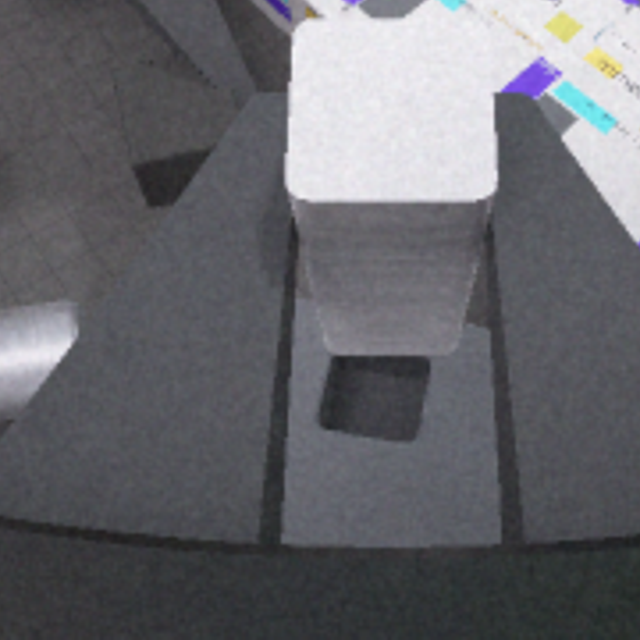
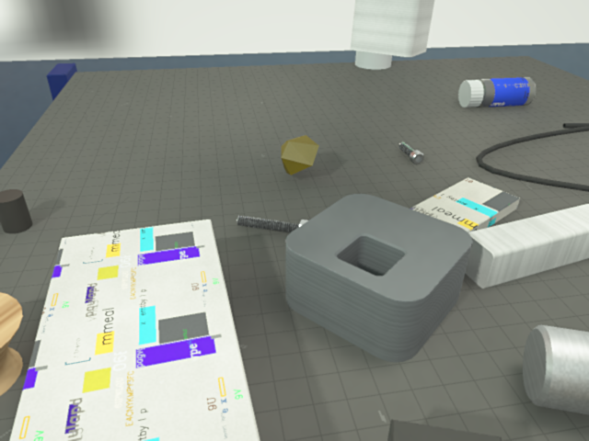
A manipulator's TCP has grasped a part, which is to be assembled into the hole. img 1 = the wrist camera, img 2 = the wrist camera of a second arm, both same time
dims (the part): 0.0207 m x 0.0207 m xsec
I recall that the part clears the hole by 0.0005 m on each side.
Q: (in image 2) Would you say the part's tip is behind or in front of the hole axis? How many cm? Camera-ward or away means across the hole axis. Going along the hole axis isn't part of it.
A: Behind, 0.53 cm

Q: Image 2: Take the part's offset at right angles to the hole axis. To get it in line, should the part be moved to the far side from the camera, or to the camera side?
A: To the camera side, 5.3 mm.
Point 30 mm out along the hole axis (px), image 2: (378, 188)
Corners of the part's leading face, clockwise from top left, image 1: (327, 235), (455, 235), (458, 354), (324, 354)
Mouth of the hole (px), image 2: (371, 253)
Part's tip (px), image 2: (388, 50)

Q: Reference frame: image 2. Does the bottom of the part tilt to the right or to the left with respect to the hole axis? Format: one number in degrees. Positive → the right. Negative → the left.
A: -2
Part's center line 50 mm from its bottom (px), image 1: (391, 199)
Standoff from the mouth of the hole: 7.92 cm
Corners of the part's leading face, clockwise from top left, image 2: (348, 49), (370, 44), (427, 51), (410, 57)

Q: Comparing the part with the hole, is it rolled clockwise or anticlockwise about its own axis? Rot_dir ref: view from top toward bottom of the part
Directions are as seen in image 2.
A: Anticlockwise

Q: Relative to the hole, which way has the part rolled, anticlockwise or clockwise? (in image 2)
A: Anticlockwise
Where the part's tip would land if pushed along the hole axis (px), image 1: (390, 410)

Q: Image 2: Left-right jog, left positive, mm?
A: -1.9 mm
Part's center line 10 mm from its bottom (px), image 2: (393, 17)
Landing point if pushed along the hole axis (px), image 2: (367, 245)
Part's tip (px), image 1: (391, 295)

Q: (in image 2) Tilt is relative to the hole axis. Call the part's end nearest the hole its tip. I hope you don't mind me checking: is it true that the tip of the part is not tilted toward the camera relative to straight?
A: No

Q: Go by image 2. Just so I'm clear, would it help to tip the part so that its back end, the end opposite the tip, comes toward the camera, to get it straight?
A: Yes
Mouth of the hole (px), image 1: (374, 391)

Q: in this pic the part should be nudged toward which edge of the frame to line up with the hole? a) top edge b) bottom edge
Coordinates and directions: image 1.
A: a

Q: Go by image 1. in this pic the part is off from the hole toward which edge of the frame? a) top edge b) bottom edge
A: b

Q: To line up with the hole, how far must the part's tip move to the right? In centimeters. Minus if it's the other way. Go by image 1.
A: -0.34

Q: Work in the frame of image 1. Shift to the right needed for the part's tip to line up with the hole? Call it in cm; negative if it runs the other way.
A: -0.34
